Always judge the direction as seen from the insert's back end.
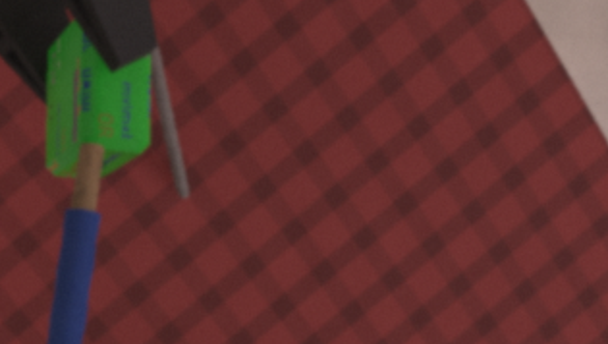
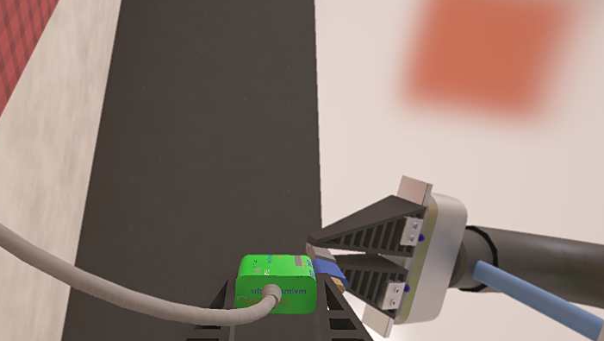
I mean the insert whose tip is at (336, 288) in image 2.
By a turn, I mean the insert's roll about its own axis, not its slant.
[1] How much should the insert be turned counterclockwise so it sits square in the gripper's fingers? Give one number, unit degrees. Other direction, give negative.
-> 0
